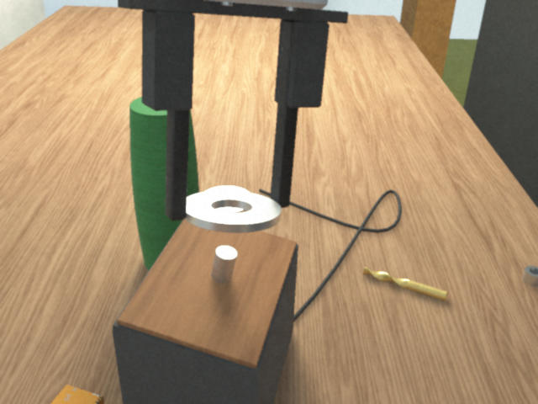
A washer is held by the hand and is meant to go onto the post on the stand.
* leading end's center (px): (231, 214)
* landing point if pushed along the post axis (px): (222, 256)
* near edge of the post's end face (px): (225, 259)
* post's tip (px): (226, 252)
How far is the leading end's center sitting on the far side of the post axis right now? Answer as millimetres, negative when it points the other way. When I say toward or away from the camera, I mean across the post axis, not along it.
-5
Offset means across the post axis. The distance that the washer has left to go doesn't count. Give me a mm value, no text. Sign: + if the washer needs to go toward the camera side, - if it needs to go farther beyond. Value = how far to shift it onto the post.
-5
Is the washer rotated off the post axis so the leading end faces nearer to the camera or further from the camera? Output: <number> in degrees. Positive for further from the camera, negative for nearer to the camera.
-14
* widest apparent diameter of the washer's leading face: 99 px
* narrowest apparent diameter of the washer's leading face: 34 px
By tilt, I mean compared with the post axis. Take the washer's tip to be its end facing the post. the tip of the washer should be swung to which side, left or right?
left
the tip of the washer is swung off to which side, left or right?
right
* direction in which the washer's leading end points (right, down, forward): [-0.07, 0.95, 0.32]
